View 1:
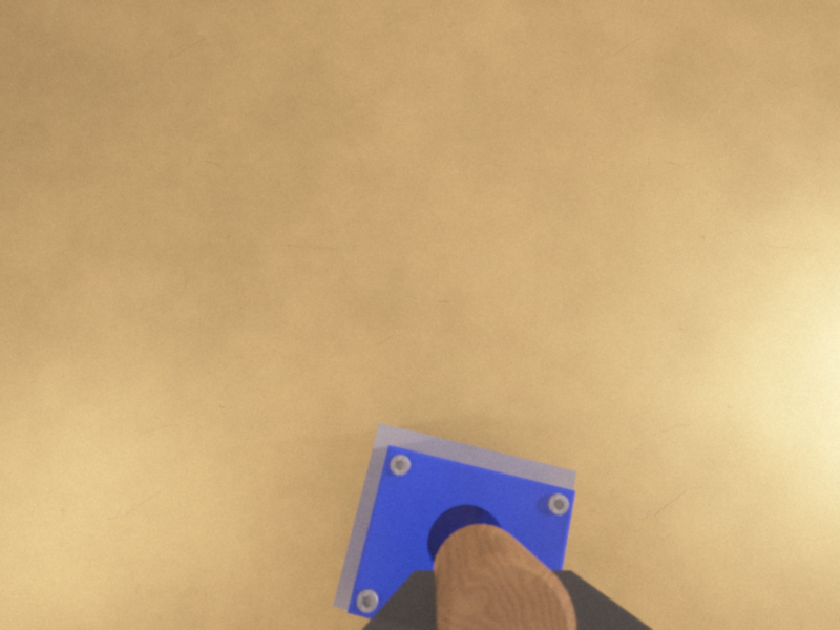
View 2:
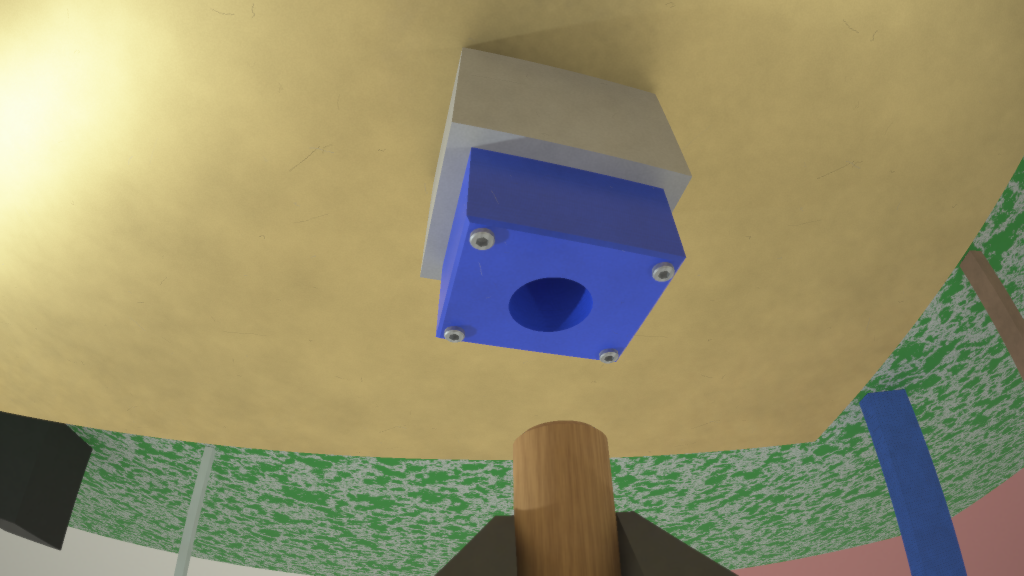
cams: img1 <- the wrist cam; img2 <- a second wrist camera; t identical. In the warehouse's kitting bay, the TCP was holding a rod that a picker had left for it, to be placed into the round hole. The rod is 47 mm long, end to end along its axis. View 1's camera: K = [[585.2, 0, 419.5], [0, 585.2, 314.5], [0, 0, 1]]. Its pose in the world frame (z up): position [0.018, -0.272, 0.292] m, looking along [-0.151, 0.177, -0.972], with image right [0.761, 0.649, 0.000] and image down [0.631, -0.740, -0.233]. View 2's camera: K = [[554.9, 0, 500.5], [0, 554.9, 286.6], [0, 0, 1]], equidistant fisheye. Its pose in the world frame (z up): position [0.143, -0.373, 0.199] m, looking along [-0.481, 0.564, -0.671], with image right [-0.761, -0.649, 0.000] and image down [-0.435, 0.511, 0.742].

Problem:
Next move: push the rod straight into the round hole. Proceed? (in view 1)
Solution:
Yes. It's lined up and straight, so push it straight in.
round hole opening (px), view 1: [466, 546]
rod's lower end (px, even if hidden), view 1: [481, 574]
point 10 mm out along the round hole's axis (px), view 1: [469, 551]
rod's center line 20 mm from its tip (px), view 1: [490, 592]
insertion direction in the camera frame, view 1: [0.00, 0.23, 0.97]
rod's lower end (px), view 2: [559, 438]
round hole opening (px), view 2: [550, 306]
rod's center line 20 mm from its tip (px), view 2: [564, 511]
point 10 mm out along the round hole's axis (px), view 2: [552, 332]
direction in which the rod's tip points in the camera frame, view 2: [0.00, -0.74, 0.67]
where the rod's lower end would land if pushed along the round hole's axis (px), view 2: [550, 305]
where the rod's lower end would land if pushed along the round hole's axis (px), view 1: [467, 547]
